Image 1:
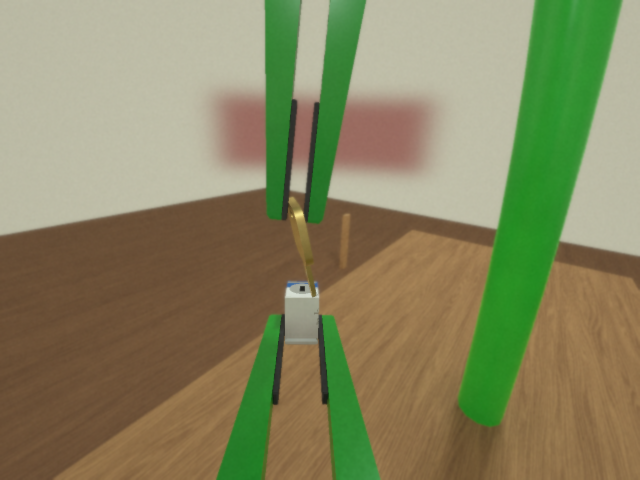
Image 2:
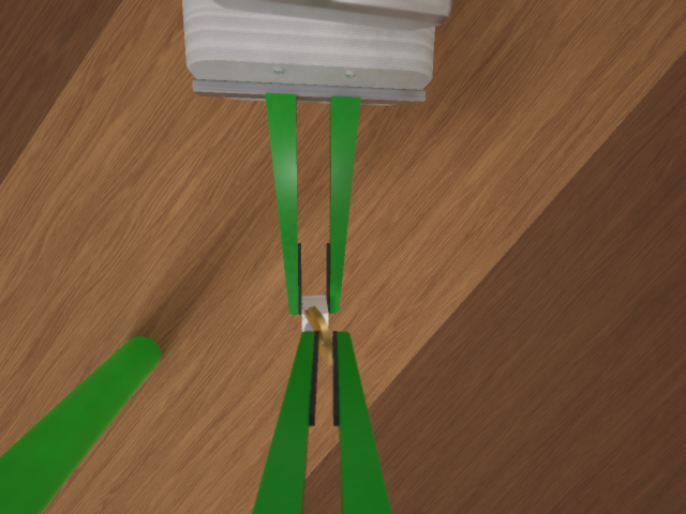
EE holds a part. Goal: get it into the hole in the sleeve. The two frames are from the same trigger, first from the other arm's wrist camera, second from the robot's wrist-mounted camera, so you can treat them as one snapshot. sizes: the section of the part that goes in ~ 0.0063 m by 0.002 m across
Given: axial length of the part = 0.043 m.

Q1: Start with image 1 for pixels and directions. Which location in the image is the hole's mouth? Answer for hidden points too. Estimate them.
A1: (302, 288)
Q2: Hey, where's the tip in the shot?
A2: (313, 295)
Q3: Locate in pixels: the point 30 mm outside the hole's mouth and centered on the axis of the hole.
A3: (303, 226)
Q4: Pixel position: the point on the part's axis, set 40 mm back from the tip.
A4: (294, 210)
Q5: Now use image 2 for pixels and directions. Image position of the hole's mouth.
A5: (315, 329)
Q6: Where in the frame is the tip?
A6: (306, 313)
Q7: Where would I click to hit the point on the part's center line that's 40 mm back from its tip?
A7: (326, 342)
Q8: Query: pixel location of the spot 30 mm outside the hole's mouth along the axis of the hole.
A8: (317, 363)
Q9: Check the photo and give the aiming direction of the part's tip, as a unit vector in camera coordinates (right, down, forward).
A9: [-0.32, -0.14, 0.94]
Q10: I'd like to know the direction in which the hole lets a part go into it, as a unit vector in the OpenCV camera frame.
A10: [-0.10, -0.34, 0.94]
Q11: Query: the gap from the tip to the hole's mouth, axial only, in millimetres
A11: 1 mm
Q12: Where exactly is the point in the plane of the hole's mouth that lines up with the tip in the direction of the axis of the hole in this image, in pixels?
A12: (306, 312)
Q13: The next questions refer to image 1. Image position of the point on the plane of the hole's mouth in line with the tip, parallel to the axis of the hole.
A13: (313, 298)
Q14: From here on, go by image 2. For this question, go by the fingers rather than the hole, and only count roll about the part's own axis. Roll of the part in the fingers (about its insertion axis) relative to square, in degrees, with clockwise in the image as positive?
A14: -14°
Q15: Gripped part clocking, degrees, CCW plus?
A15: +14°
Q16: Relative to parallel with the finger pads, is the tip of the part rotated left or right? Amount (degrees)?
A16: left, 17°
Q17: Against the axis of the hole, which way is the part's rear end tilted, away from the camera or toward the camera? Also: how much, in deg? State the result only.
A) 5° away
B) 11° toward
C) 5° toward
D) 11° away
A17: B
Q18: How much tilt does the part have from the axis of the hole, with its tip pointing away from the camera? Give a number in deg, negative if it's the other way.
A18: 11
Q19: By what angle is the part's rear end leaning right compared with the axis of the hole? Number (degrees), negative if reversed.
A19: 13
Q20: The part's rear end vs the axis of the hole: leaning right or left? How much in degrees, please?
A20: right, 13°
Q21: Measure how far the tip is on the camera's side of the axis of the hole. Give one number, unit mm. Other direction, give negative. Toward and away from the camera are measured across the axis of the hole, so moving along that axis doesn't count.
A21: 11
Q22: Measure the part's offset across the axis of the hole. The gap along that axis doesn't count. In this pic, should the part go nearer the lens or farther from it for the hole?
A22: Farther
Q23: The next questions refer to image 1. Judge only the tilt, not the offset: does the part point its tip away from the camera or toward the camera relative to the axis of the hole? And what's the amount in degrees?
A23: away, 11°
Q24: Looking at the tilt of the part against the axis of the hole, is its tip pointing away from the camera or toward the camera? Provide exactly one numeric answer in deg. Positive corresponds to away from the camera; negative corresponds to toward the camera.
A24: 11
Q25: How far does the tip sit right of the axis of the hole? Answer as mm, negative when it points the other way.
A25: 5
